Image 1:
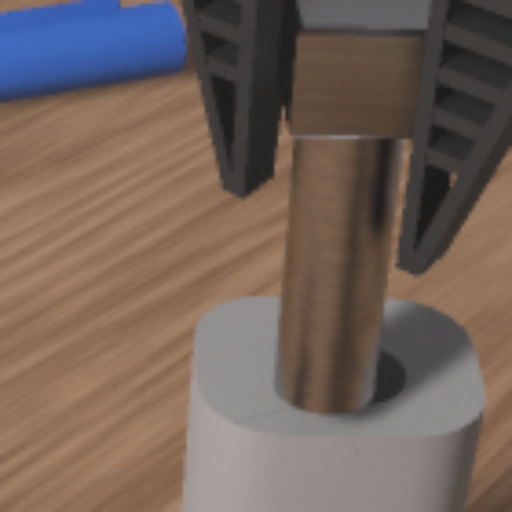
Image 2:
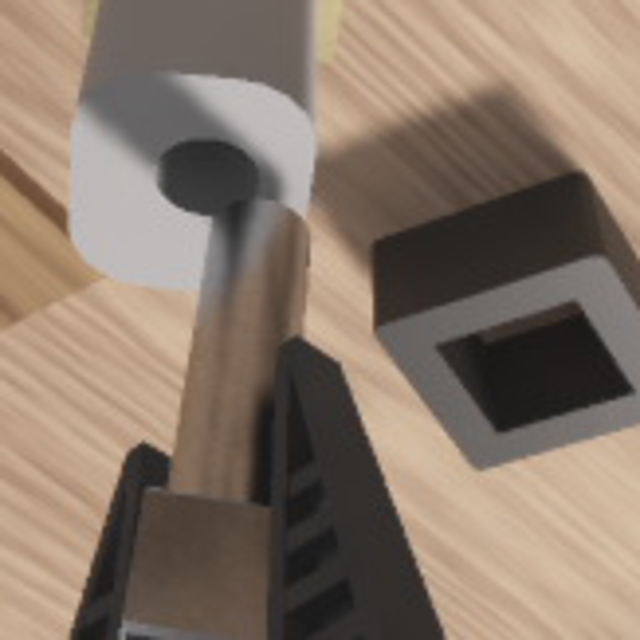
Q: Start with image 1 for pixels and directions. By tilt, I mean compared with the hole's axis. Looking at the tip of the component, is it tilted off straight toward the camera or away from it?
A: Toward
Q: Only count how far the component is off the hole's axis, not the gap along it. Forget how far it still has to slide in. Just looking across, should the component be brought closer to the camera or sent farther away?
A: farther away
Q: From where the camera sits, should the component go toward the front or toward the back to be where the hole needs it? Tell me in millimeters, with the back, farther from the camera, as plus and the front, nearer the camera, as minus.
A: +6.6 mm
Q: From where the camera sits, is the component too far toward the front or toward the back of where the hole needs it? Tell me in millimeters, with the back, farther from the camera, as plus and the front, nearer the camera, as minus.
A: -6.6 mm
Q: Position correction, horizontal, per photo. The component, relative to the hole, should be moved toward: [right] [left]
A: Right
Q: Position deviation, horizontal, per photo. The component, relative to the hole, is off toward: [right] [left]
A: Left
